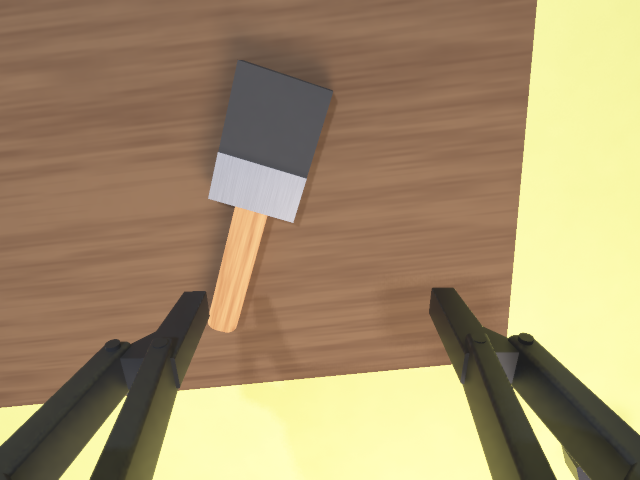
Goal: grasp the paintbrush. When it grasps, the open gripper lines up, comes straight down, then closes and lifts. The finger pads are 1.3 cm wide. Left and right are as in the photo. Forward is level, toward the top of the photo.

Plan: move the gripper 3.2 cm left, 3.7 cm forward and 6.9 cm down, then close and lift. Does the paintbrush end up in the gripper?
Yes

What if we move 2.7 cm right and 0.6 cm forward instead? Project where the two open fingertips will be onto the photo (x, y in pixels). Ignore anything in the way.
[273, 290] and [498, 287]

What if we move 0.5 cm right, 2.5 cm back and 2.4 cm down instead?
[236, 320] and [422, 317]

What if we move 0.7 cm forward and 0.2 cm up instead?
[205, 293] and [433, 289]

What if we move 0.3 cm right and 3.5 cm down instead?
[230, 265] and [416, 262]

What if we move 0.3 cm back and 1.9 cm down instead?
[218, 287] and [418, 283]

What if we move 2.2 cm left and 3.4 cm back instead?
[166, 368] and [371, 365]

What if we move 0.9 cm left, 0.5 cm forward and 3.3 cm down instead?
[205, 256] and [395, 253]
